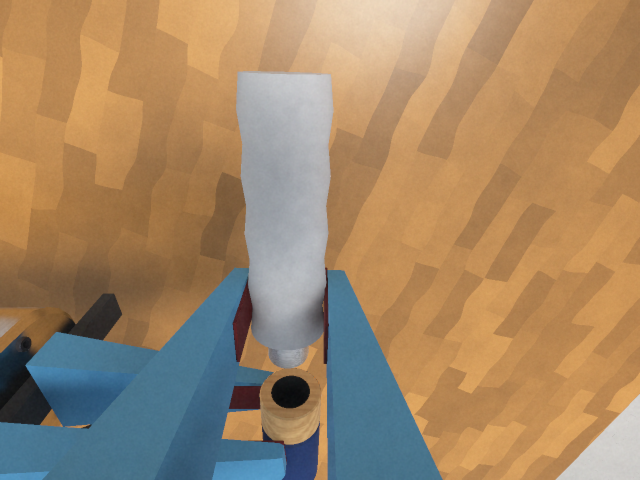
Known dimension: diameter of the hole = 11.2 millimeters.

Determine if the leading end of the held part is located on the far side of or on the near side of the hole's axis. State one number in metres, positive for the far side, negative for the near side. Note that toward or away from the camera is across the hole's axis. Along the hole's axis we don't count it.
0.0014
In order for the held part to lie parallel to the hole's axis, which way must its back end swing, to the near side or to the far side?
Near side
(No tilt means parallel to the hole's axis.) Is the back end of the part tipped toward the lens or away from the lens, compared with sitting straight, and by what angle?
Away from the lens, 3°
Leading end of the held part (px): [288, 354]
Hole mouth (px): [290, 391]
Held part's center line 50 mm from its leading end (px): [286, 175]
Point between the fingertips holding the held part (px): [290, 283]
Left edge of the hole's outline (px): [271, 392]
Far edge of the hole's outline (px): [290, 375]
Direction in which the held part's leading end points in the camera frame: [-0.03, 0.90, 0.43]
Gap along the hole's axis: 0.0132 m
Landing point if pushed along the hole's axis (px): [288, 387]
